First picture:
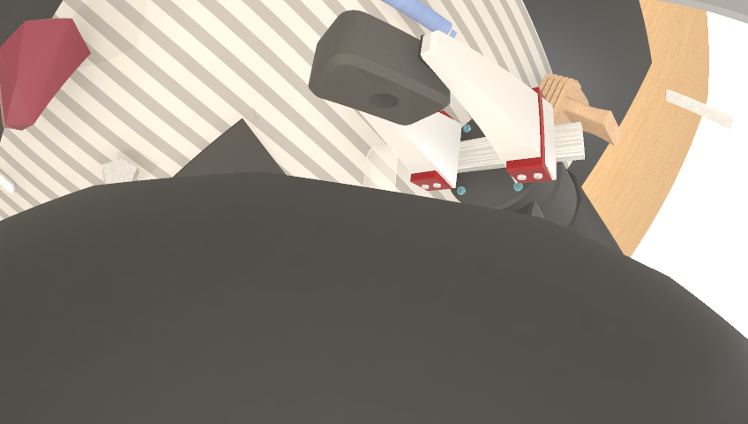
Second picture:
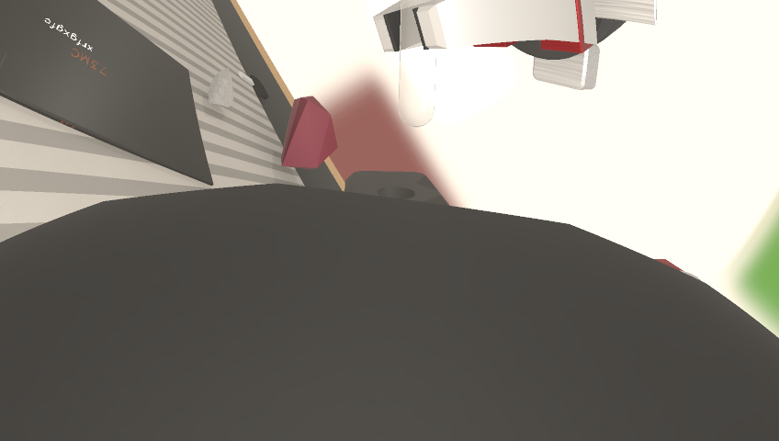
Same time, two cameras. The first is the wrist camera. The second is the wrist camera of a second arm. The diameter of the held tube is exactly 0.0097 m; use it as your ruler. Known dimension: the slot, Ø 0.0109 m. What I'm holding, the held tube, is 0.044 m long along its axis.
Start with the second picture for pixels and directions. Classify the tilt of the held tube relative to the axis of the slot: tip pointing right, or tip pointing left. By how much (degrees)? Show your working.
Tip at (415, 126)
30 mm back along its center line: (418, 18)
If it were straight, that would be at (422, 18)
The difference has a component of 3.3 px left
At about 3.83 px/mm, that's 3.3 / 3.83 = 0.9 mm
Its tail end leans asin(0.9 / 30) = 2° that way, so its tip points right
Answer: 2° right
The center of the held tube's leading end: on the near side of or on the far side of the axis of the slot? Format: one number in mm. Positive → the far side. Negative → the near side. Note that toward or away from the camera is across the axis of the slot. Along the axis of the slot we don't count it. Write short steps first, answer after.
The second picture: tip at (415, 126), slot at (396, 192)
The first picture: tip at (383, 145), slot at (383, 101)
Let g be the gap along the axis, d the offset away from the second picture's camera, and s the offset to the right in the second picture
s ≈ 4.2 mm
In the second picture it looks 18.2 mm out along the axis: 0.95 g + 0.32 d - 0.01 s = 18.2
In the first picture it looks 1.0 mm across the axis (right is positive): -0.74 d + 0.67 s = 1.0
Solving: g = 18.4 mm, d = 2.5 mm
Answer: +2.5
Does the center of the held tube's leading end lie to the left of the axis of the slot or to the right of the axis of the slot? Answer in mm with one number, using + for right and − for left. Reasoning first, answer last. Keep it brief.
Tip at (415, 126), slot at (396, 192)
Gap along the axis ≈ 18.5 mm
Pushed straight in, it lands at (411, 190)
Its miss has a component of 14.7 px right
Scale that way ≈ 3.53 px/mm
Offset = 14.7 / 3.53 = 4.2 mm
Answer: +4.2
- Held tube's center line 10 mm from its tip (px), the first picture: (380, 175)
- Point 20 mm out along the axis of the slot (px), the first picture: (379, 154)
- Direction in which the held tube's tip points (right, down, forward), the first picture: [0.10, -0.99, 0.12]
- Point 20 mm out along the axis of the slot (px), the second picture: (400, 121)
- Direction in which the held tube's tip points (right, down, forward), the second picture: [-0.02, 0.92, 0.40]
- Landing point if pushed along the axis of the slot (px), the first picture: (387, 94)
